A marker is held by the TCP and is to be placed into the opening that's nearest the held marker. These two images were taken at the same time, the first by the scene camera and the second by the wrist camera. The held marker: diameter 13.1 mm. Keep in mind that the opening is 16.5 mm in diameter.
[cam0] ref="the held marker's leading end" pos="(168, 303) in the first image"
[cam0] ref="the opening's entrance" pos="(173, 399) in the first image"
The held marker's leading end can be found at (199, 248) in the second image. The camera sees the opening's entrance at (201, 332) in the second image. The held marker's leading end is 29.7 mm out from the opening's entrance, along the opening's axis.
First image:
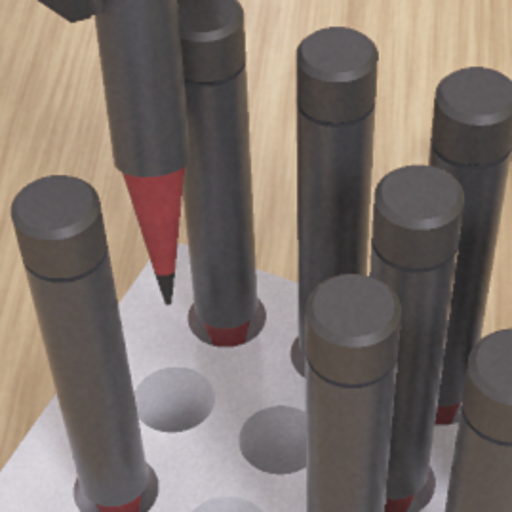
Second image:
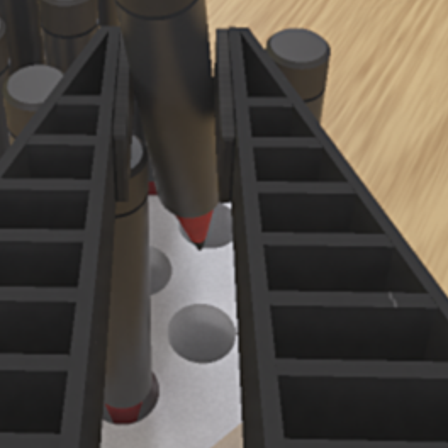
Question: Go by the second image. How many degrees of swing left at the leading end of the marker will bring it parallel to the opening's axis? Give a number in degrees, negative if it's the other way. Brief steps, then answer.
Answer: Leading end at (199, 248)
50 mm back along its center line: (181, 131)
If it were straight, that would be at (205, 74)
The difference has a component of 21.5 px left
At about 5.51 px/mm, that's 21.5 / 5.51 = 3.9 mm
Its back end leans asin(3.9 / 50) = 4° that way, so its leading end points right
Answer: 4
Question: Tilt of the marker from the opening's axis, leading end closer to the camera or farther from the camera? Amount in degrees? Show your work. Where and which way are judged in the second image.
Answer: If it were straight, the marker would be seen about 39° from end-on
It's seen about 24° from end-on
Its back end leans 39 - 24 = 15° closer to the camera, so its leading end points farther from the camera
Answer: 15° farther
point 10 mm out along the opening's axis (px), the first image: (169, 368)
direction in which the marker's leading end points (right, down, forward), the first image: [0.05, 0.76, 0.65]
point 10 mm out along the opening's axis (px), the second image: (202, 307)
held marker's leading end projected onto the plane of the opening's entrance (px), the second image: (197, 328)
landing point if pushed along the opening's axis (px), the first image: (181, 401)
